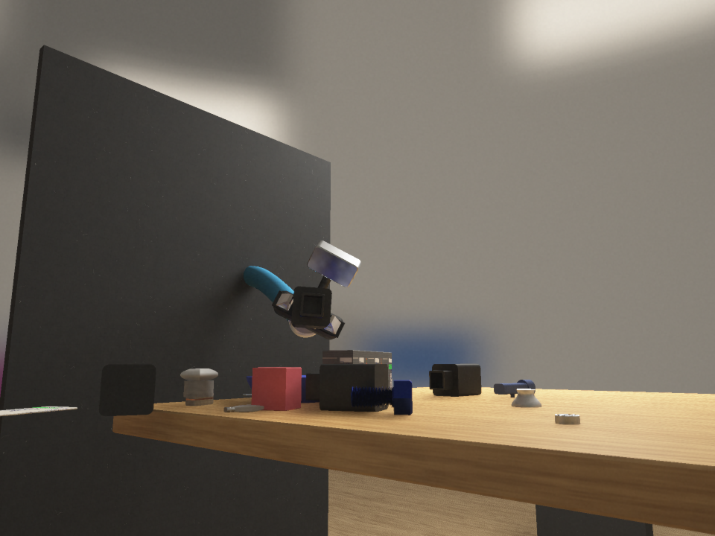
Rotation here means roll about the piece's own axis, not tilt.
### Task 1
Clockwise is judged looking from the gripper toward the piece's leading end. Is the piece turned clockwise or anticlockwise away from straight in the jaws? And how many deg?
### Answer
22° clockwise
